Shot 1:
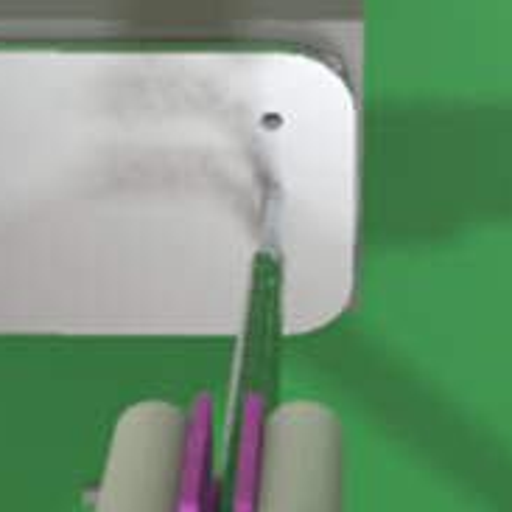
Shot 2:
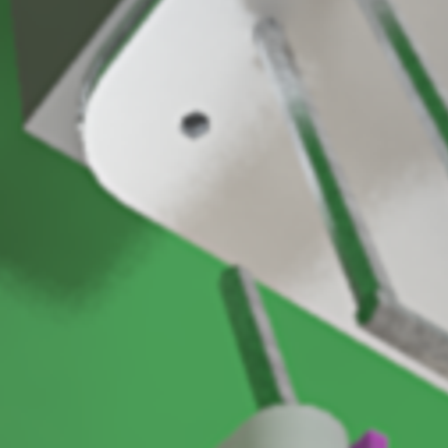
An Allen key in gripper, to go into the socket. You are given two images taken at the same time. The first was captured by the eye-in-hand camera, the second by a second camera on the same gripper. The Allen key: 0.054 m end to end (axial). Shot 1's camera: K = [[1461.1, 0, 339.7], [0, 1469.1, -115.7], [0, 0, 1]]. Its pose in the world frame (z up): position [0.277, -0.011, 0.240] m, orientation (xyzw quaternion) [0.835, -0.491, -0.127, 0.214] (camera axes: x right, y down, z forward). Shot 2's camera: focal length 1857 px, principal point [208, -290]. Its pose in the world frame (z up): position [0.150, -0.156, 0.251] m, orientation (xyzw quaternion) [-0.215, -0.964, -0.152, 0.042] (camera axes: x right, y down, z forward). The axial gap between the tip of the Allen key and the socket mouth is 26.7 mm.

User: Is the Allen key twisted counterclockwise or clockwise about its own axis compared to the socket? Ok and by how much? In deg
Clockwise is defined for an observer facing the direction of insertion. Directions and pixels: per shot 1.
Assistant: Can't tell exactly from this view: somewhere between 3° clockwise and 25° counterclockwise. I'd look again from closer, or from another side.
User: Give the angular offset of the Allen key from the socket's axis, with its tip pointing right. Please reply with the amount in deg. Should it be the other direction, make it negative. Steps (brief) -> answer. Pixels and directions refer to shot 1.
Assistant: Tip at [262, 260]
30 mm back along its center line: [234, 474]
If it were straight, that would be at [247, 474]
The difference has a component of 13.2 px left
At about 10.1 px/mm, that's 13.2 / 10.1 = 1.3 mm
Its tail end leans asin(1.3 / 30) = 2° that way, so its tip points right
Answer: 2
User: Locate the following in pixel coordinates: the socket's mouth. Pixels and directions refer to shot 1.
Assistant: [271, 121]
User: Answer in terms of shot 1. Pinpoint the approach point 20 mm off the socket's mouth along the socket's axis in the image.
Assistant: [265, 224]
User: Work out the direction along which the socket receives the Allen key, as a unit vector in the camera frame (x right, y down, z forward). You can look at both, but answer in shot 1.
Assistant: [0.00, -0.48, 0.88]
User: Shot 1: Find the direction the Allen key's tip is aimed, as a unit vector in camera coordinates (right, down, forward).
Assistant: [0.04, -0.48, 0.88]
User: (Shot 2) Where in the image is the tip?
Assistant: [234, 278]
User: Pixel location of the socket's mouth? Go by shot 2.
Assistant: [194, 125]
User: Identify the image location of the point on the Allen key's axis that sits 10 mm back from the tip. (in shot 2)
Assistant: [258, 349]
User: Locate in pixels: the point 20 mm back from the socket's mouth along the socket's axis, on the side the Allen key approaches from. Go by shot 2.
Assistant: [225, 232]
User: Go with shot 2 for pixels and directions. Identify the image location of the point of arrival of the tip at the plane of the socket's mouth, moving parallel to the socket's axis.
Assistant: [191, 129]
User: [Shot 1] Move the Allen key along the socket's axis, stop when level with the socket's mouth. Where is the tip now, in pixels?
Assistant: [271, 118]
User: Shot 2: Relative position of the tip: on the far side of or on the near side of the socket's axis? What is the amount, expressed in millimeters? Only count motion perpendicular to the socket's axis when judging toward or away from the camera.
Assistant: 0.3 mm to the far side
